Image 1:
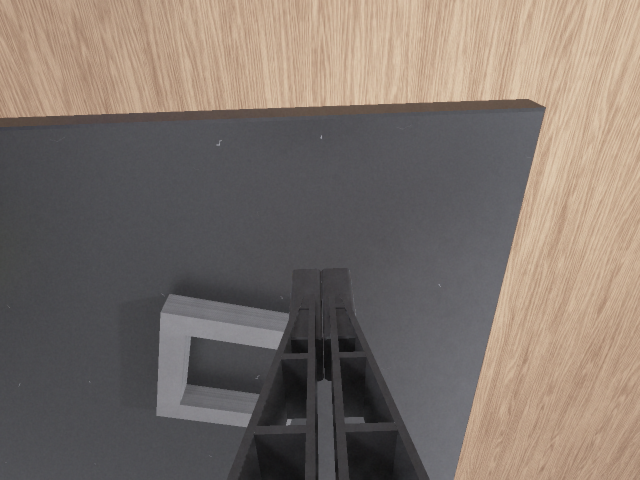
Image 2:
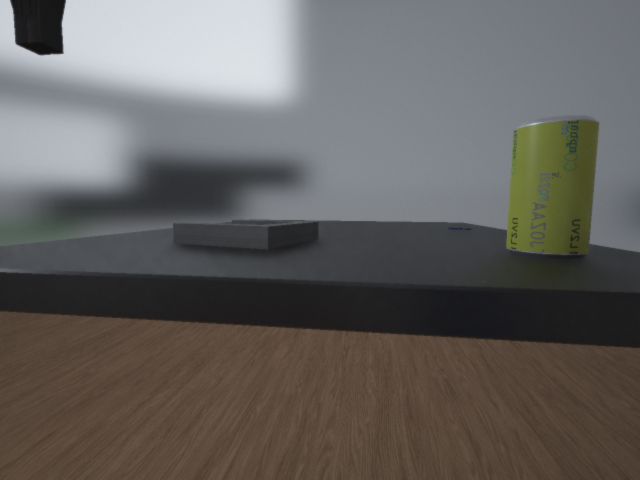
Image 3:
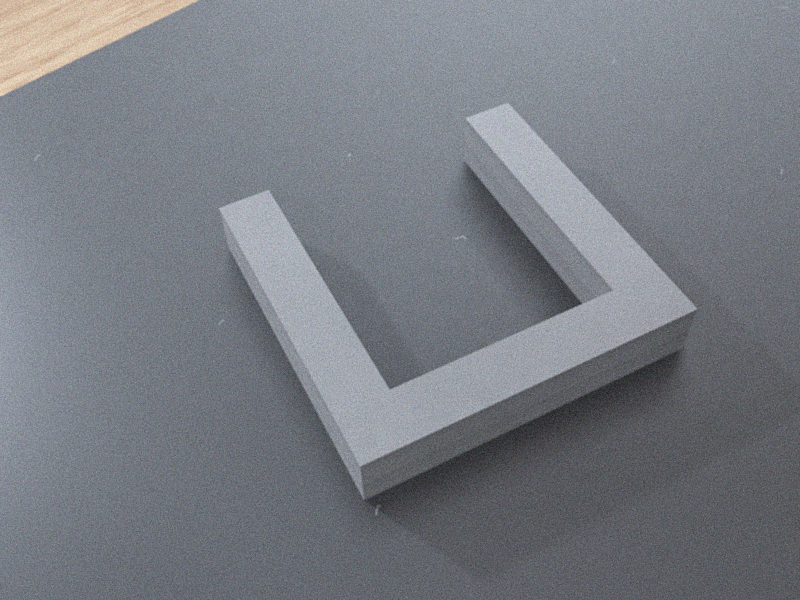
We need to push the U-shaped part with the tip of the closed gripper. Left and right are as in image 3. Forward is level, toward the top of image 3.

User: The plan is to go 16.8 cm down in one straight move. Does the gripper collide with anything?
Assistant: Yes
